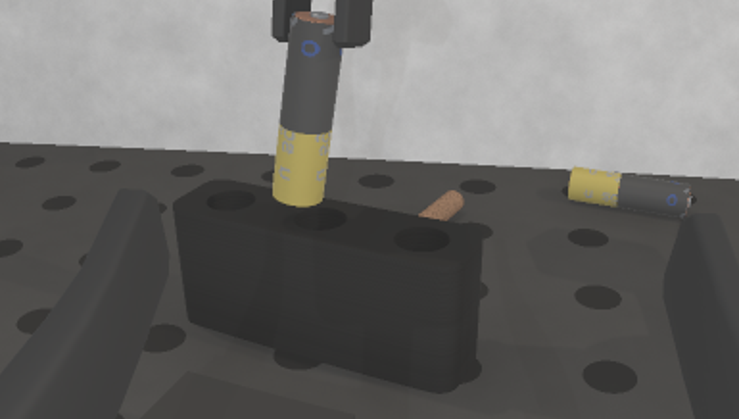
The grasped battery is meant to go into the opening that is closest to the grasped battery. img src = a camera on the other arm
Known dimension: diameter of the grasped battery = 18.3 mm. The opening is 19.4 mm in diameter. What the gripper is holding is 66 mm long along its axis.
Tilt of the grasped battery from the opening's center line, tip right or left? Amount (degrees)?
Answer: left, 9 degrees
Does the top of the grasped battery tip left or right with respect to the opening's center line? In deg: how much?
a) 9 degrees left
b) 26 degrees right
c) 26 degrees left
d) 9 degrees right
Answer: d
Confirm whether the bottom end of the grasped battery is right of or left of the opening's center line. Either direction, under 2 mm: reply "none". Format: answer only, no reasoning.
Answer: left
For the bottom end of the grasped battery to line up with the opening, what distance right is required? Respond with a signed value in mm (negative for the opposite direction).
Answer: 8
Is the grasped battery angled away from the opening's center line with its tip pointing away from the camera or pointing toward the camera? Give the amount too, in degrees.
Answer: away, 2 degrees
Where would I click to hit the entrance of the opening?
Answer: [320, 218]
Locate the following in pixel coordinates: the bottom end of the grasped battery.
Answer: [297, 196]
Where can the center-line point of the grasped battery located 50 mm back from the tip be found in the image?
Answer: [313, 60]
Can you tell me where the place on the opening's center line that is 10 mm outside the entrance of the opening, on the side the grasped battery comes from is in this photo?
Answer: [319, 193]
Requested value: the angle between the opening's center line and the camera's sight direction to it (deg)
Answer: 65 degrees
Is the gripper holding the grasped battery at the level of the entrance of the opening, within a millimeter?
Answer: no
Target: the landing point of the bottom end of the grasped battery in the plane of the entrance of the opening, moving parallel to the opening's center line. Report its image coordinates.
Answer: [298, 219]
